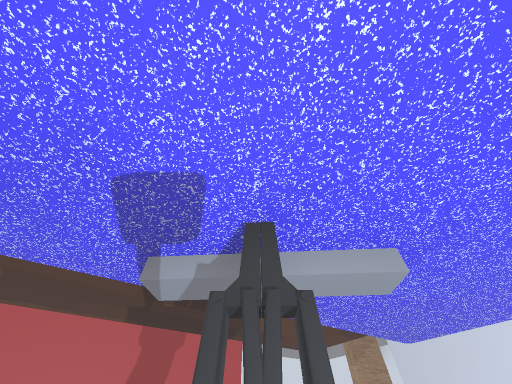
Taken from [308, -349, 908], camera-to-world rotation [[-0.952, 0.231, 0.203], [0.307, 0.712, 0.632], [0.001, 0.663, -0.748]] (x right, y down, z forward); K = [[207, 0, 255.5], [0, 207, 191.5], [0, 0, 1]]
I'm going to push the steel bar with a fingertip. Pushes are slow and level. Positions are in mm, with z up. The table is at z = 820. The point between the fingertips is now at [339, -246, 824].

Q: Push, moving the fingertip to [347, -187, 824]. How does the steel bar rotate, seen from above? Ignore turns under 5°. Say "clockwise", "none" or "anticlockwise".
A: none

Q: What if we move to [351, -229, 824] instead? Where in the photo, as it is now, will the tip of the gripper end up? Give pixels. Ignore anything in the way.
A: [251, 248]

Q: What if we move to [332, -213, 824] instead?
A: [281, 255]
